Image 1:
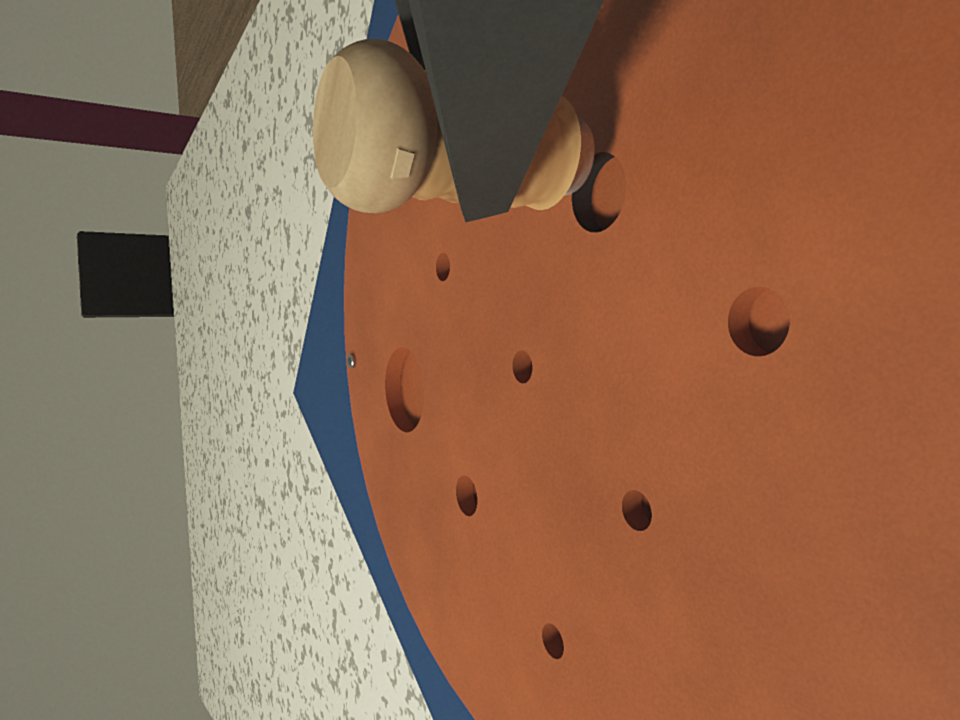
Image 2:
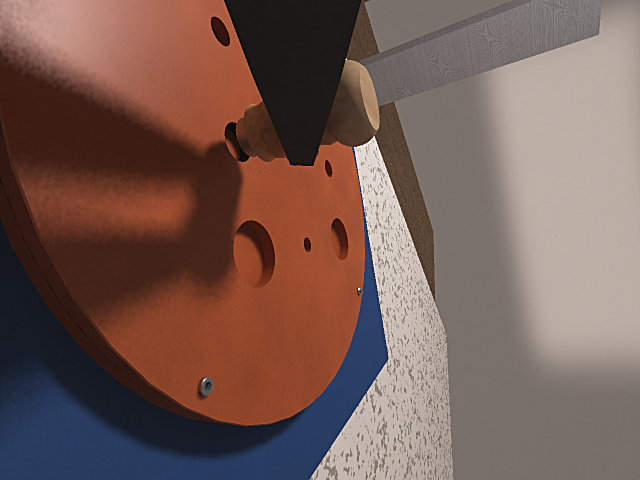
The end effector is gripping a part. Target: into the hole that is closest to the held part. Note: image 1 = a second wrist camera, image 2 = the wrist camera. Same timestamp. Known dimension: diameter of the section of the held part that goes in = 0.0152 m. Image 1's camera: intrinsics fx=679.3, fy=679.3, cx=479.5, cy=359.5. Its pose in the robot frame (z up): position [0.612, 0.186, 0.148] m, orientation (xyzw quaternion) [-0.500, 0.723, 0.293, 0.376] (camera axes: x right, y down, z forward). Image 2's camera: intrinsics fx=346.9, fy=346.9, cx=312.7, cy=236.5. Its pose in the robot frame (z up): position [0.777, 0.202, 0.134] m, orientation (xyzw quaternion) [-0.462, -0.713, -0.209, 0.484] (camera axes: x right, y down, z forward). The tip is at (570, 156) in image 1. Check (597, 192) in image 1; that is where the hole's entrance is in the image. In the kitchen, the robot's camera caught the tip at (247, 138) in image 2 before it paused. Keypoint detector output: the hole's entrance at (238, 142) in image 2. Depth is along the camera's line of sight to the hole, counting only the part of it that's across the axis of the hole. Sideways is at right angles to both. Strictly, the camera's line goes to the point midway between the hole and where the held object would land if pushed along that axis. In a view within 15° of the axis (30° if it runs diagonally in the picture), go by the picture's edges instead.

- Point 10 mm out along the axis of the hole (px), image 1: (560, 188)
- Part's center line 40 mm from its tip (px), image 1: (385, 130)
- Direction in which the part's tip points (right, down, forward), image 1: [0.85, -0.05, 0.53]
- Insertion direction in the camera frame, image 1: [0.84, -0.05, 0.55]
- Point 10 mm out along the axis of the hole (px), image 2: (258, 135)
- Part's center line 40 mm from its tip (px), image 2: (344, 107)
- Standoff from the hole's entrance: 9.0 mm
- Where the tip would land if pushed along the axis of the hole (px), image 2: (229, 144)
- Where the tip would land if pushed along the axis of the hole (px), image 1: (603, 161)
